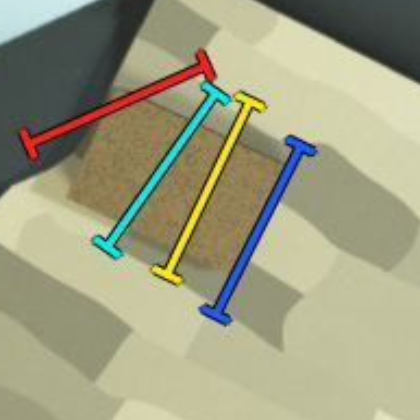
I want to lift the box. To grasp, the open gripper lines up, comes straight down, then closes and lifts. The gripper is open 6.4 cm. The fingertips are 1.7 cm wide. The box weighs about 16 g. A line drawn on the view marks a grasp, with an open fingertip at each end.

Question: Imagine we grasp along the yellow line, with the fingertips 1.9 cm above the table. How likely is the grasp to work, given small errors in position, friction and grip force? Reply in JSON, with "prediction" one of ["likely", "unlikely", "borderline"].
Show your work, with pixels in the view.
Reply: Open fingertips: (167, 274) and (250, 101)
Way in: clear.
The fingers overlap it by 0.7 cm from their tips.
Width at the pads: 3.9 cm
Once gripped, the pads press on it head-on.
Weight: about 16 g
Center of mass: (178, 180), 1.0 cm horizontally from the middle of where it's gripped
The pads can hold that.
Answer: {"prediction": "likely"}
